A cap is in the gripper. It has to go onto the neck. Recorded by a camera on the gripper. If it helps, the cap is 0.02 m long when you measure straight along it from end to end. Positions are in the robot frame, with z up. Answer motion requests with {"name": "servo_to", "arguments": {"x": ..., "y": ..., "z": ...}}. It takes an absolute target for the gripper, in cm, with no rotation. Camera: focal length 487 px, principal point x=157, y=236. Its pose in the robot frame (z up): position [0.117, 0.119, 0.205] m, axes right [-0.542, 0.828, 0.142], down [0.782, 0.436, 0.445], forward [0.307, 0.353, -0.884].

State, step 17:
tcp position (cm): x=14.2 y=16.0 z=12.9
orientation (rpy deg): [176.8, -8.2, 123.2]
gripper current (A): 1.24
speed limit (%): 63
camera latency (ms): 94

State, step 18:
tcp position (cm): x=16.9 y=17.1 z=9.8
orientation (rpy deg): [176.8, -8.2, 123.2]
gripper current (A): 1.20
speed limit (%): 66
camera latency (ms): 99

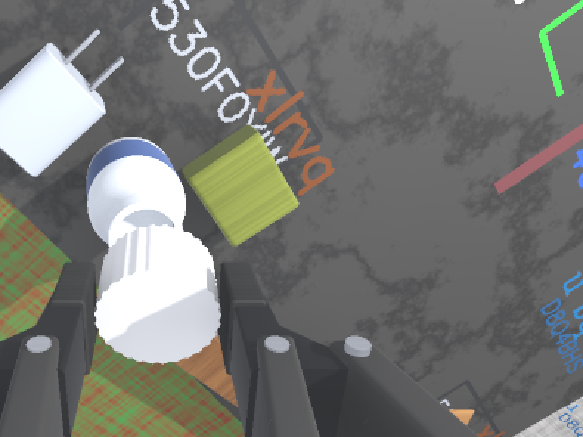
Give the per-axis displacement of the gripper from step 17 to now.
x=2.7 y=1.1 z=-3.1
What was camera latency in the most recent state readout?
99 ms
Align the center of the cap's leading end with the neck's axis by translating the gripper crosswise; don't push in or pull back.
{"name": "servo_to", "arguments": {"x": 17.1, "y": 17.2, "z": 9.8}}
